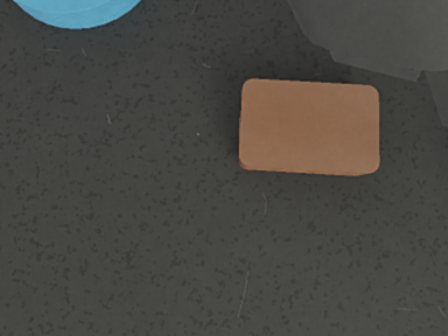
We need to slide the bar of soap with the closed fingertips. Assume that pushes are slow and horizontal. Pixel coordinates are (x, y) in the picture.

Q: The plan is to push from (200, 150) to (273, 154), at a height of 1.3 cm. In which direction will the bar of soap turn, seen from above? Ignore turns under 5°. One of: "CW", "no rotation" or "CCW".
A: CCW

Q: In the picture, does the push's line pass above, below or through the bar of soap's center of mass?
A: Below it

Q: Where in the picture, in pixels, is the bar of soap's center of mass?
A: (305, 128)

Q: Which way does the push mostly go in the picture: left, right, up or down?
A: right
